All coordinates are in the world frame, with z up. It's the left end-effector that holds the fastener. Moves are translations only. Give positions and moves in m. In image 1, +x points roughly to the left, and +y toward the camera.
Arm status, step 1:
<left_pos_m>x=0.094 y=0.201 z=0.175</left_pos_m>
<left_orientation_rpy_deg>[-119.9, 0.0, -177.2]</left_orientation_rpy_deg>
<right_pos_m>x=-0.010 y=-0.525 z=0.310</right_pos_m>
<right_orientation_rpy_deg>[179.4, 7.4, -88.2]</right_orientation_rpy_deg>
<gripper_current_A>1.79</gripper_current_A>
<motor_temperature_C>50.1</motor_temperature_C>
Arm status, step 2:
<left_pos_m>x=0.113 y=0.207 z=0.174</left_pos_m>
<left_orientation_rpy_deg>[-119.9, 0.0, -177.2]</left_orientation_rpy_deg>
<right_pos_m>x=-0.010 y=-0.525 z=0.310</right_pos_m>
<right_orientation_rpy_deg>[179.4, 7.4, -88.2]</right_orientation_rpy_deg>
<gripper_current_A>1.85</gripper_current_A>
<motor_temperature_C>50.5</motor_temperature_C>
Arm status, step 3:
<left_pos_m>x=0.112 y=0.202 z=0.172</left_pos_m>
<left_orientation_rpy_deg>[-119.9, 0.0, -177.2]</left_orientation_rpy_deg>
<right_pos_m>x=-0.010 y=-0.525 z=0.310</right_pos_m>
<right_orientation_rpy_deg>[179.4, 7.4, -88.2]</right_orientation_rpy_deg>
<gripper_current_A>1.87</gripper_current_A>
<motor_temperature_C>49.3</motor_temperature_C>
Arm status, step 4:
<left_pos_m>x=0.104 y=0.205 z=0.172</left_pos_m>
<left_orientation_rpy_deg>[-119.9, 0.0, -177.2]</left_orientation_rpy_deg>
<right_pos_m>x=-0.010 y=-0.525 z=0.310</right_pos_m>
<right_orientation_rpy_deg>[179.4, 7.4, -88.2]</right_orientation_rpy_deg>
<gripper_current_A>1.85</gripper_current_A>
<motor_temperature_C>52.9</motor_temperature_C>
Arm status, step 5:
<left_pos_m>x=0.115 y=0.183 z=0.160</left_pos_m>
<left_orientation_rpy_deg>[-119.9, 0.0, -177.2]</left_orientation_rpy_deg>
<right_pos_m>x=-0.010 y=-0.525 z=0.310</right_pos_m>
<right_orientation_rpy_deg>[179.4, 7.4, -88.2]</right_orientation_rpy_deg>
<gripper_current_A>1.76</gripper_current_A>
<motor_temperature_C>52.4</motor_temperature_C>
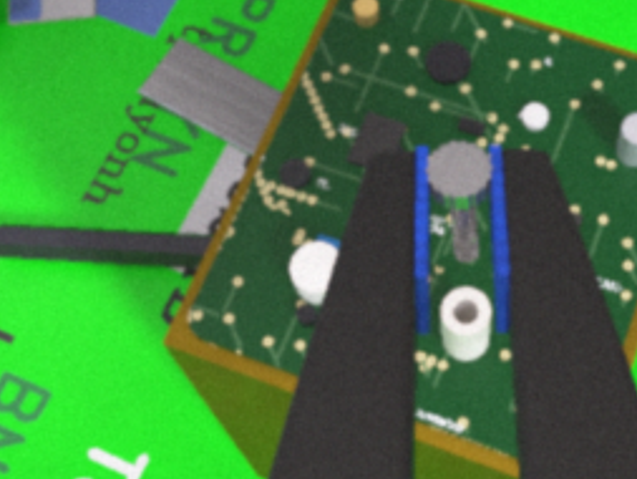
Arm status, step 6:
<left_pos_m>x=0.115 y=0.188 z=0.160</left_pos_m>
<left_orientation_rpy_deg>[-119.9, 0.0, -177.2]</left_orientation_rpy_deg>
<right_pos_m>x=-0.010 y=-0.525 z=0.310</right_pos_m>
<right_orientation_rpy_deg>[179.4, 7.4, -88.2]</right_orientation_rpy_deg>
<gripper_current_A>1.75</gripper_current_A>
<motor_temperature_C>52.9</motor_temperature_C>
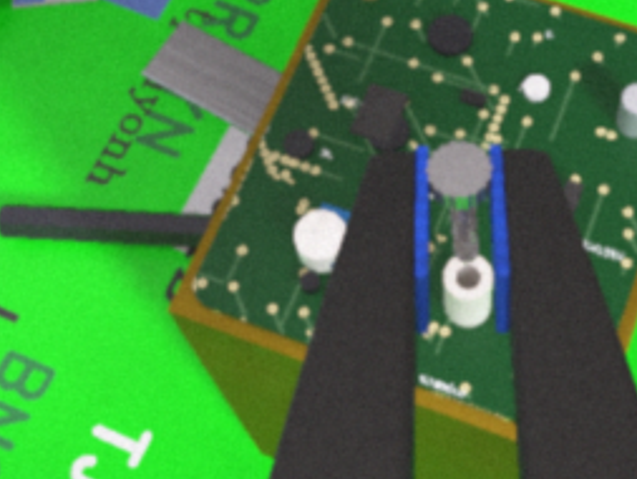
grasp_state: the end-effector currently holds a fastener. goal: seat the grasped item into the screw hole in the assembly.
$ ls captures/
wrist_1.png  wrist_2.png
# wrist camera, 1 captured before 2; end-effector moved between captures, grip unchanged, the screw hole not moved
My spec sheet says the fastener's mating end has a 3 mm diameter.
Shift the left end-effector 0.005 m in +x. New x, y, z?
x=0.120 y=0.188 z=0.160
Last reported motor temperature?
52.9 C
